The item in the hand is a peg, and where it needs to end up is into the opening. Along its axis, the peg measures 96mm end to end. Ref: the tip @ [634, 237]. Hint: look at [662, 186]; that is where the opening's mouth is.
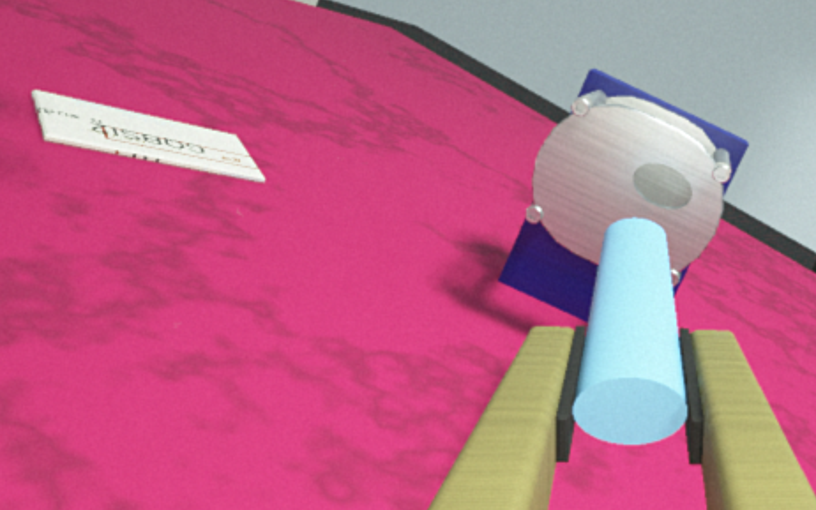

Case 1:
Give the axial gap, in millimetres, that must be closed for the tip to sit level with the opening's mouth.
Unclear when looking along the axis: probably 18 to 42 mm. A side view would help.

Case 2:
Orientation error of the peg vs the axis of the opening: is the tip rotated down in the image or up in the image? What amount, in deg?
0.7° up

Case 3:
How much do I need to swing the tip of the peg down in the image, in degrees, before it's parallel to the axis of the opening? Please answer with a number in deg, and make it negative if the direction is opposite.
0.7
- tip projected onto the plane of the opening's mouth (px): [643, 216]

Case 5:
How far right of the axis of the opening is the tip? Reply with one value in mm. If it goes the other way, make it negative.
-5.0

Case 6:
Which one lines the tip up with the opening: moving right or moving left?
right
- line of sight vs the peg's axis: 13.4°

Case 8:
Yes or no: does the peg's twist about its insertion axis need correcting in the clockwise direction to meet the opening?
Yes

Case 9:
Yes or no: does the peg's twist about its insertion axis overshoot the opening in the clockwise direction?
No

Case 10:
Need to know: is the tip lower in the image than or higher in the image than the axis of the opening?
lower

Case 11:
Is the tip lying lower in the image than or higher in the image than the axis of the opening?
lower

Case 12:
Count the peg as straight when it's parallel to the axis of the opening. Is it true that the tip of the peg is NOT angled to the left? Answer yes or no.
no

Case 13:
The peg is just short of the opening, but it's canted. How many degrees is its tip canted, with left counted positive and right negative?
+4.9°
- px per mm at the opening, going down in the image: 3.8
